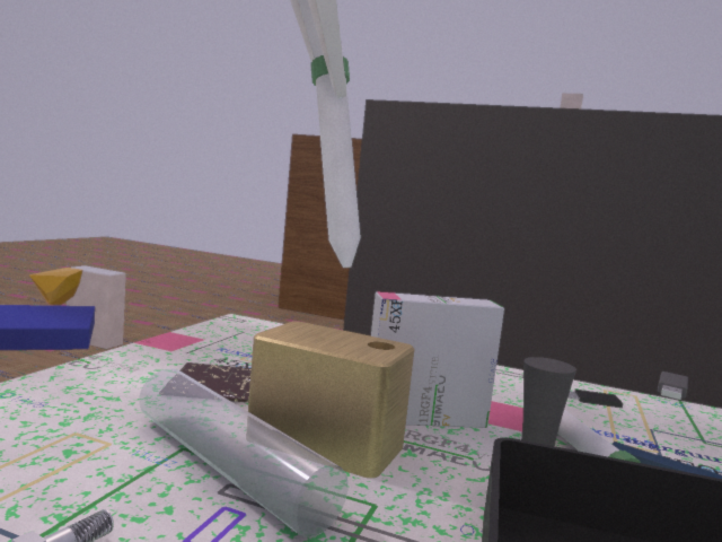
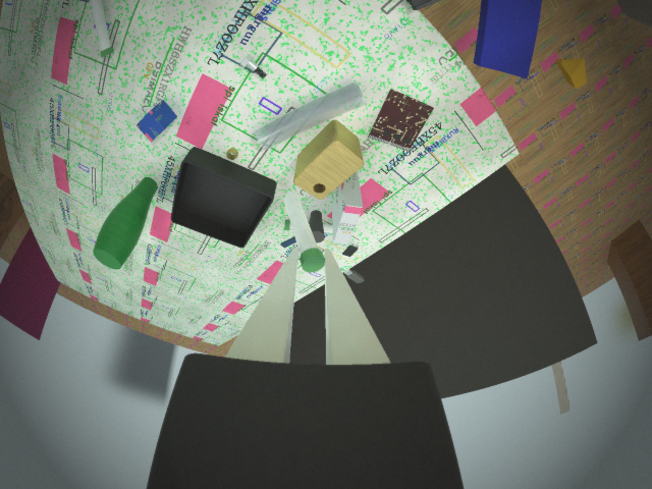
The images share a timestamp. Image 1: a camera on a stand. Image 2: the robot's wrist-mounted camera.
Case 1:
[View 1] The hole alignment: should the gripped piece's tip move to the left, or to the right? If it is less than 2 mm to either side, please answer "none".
right

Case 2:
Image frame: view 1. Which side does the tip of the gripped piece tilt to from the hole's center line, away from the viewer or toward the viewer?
toward

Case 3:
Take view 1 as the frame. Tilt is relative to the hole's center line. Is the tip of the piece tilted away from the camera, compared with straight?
No

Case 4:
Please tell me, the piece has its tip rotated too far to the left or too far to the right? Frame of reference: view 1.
Too far to the right.

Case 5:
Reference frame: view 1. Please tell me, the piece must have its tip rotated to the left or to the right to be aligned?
To the left.

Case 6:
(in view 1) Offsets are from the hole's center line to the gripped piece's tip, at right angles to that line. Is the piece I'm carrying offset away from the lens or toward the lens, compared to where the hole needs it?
It's offset toward the lens.

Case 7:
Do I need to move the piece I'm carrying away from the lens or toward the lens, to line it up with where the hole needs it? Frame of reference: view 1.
I need to move it away from the lens.
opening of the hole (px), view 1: (381, 345)
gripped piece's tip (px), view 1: (347, 267)
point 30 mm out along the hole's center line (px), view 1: (388, 282)
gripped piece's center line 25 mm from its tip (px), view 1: (341, 205)
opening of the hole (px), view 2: (319, 188)
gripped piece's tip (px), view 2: (289, 192)
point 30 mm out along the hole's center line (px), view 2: (318, 207)
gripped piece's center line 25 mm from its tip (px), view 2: (294, 208)
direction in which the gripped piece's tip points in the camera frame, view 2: [-0.29, -0.69, 0.66]
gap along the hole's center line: 40 mm
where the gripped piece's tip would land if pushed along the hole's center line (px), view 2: (293, 166)
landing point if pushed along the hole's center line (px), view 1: (337, 363)
